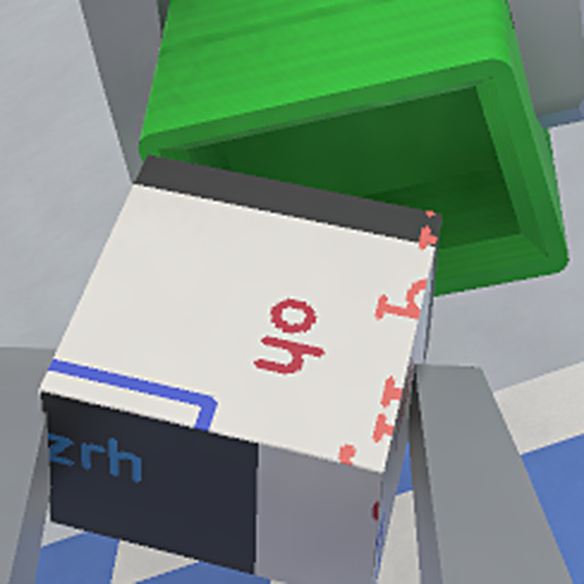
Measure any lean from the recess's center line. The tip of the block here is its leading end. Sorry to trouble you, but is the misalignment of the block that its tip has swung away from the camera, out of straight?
No
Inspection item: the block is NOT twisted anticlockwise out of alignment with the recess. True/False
True
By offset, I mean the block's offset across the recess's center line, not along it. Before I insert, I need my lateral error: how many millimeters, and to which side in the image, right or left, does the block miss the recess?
6.0 mm, left
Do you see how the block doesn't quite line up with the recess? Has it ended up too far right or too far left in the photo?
It's ended up too far left.
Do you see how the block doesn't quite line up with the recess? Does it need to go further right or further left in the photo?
It needs to go further right.
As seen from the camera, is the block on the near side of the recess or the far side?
far
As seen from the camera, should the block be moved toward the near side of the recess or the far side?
near
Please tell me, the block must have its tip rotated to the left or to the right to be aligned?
To the left.
